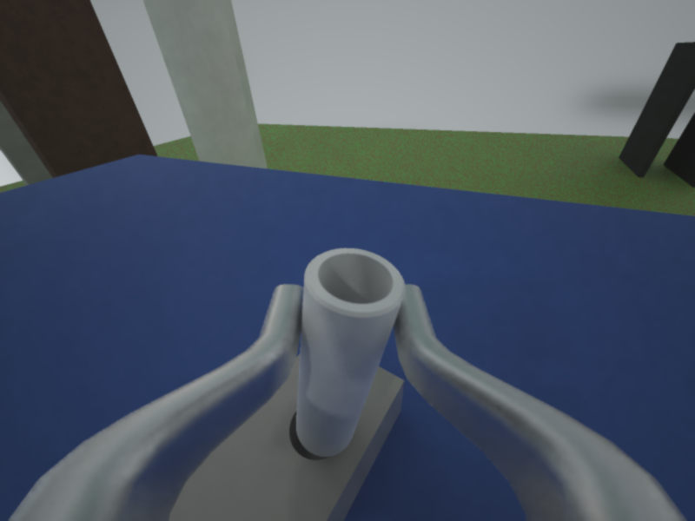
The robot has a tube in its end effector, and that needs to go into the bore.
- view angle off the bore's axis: 25°

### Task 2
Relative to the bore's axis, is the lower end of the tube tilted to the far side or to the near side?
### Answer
far side

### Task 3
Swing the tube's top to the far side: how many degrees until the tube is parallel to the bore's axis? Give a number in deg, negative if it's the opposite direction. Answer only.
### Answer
5
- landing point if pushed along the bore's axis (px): (326, 425)

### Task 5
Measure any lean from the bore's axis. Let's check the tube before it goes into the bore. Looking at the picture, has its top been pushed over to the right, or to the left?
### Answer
Right

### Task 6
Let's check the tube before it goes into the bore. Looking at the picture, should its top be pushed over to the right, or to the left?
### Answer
Left
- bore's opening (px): (318, 425)
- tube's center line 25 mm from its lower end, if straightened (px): (318, 387)
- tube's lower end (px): (325, 422)
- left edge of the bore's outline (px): (289, 435)
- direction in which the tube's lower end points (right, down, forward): [-0.14, 0.79, 0.60]
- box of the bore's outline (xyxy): [289, 397, 348, 460]

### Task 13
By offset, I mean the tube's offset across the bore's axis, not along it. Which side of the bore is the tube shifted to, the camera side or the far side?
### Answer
The camera side, 0.9 mm.

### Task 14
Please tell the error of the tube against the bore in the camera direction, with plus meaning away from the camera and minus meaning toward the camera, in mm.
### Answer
-0.9 mm
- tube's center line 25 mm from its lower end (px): (332, 389)
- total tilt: 11°
